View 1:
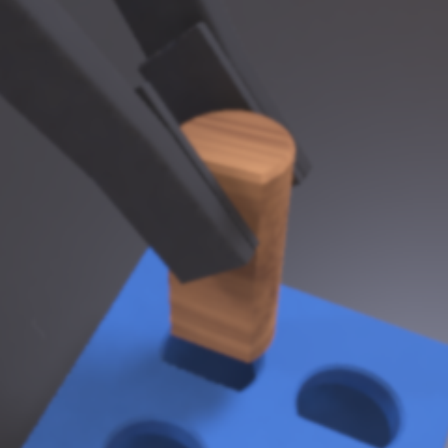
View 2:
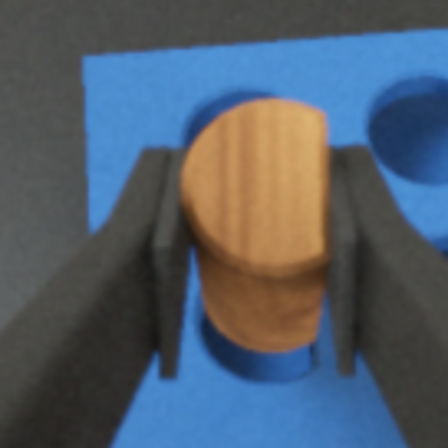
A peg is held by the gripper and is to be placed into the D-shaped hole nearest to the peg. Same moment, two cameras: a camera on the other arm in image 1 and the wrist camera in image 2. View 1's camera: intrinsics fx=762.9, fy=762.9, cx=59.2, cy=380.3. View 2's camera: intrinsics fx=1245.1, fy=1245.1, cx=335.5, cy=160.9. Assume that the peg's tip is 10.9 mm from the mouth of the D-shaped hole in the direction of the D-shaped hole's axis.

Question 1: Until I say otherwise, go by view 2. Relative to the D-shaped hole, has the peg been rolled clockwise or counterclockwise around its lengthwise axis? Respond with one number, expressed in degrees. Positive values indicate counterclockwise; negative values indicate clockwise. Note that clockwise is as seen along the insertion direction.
-5
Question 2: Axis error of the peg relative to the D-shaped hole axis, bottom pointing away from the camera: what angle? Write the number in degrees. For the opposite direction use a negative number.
+9
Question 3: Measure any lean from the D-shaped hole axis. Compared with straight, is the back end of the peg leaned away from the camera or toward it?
Toward the camera
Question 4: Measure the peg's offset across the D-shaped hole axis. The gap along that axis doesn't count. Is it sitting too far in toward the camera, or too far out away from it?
Too far out away from it
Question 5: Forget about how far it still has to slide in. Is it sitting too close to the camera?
No
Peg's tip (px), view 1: (222, 331)
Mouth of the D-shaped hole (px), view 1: (212, 354)
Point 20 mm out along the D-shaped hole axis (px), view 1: (225, 302)
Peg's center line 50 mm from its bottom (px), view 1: (227, 148)
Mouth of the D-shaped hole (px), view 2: (268, 313)
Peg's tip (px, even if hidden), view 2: (273, 282)
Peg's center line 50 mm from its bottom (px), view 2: (275, 184)
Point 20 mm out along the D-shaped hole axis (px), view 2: (268, 265)
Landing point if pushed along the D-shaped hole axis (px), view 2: (272, 307)
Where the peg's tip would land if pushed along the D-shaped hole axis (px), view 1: (214, 358)
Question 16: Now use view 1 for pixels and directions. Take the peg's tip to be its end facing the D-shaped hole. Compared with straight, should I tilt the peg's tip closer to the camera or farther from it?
Farther from the camera.
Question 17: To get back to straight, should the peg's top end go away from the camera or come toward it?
Toward
